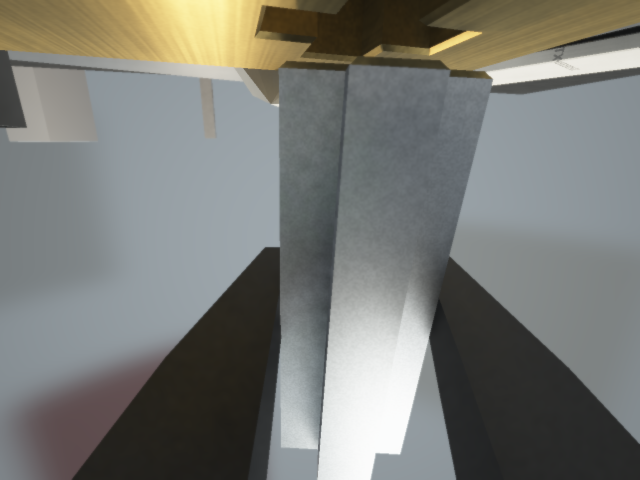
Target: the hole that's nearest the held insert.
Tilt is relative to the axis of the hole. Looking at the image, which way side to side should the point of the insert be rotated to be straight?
Left
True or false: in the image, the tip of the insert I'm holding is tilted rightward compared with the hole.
True
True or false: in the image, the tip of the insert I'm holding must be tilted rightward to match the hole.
False
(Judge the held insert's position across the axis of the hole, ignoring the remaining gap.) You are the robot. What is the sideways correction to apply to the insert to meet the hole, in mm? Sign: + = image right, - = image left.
-3.4 mm
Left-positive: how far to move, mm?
3.4 mm
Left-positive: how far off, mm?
-3.4 mm
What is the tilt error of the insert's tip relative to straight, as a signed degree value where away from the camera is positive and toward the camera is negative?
-7°
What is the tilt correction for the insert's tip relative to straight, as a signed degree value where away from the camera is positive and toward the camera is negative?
+7°
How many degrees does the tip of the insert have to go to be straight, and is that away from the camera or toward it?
7°, away from the camera
